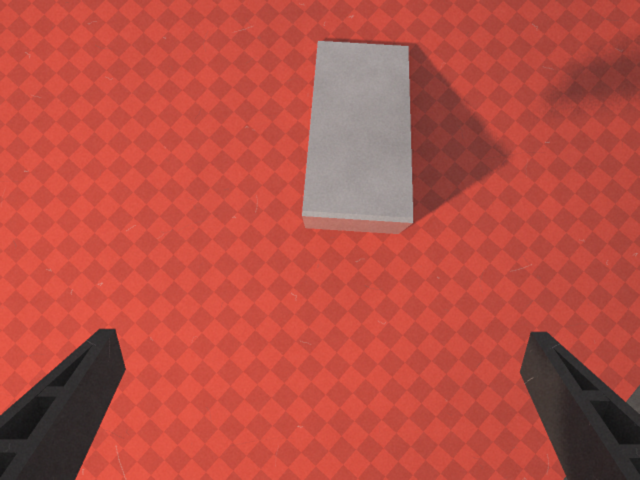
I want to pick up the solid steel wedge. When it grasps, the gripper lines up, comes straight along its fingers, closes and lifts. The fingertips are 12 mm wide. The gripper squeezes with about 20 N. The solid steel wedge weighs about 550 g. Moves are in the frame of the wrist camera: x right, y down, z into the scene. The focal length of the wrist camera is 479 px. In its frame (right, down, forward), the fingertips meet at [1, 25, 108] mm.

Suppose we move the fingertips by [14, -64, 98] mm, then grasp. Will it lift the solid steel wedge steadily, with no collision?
Yes

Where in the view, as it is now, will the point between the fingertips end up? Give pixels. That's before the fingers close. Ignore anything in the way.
[354, 147]

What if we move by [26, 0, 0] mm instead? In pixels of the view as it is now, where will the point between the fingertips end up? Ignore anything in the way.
[439, 350]

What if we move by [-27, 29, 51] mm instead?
[240, 402]
